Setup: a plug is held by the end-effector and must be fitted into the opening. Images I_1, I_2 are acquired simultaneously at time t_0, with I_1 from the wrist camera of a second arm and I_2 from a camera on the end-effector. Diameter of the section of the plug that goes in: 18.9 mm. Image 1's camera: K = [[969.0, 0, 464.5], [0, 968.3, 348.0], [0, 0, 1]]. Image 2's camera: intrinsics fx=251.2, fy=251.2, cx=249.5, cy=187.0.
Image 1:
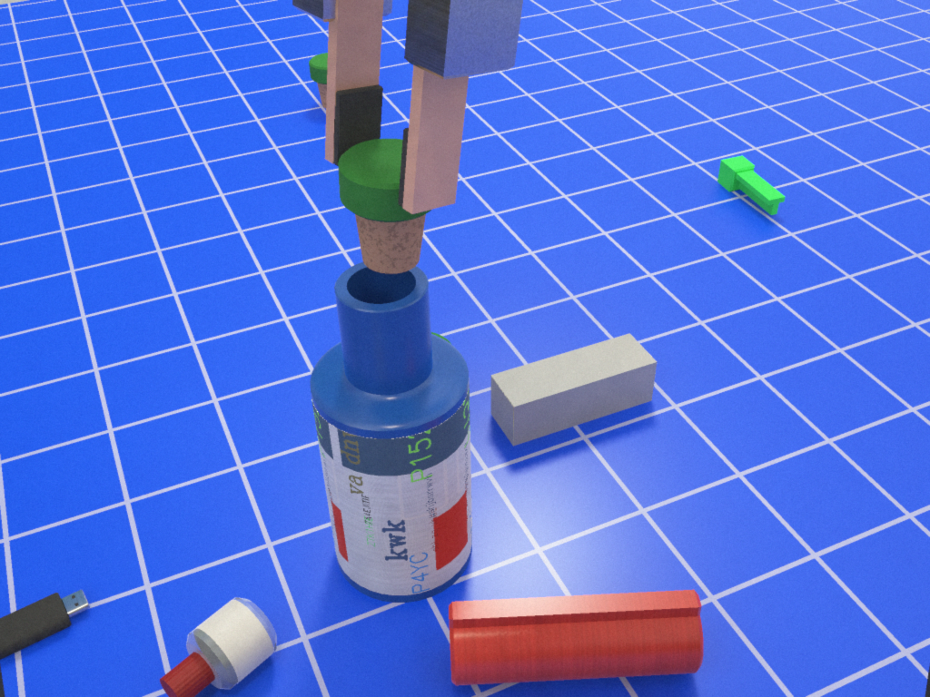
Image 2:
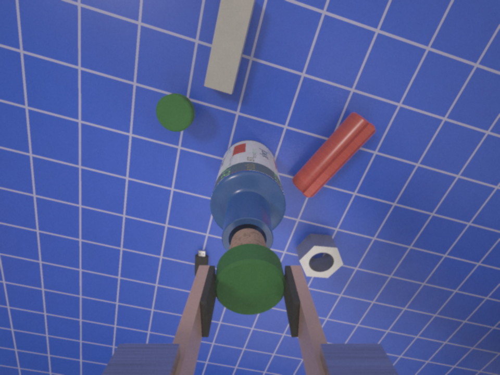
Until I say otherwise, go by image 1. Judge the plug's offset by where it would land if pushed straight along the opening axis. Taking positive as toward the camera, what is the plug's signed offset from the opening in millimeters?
-2 mm
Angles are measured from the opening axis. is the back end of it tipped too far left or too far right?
right
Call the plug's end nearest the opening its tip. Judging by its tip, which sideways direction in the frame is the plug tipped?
Left
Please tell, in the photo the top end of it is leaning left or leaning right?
right
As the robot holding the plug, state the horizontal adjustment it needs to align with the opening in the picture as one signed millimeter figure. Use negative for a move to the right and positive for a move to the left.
+3 mm
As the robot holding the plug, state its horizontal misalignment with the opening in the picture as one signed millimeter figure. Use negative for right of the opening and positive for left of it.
-3 mm
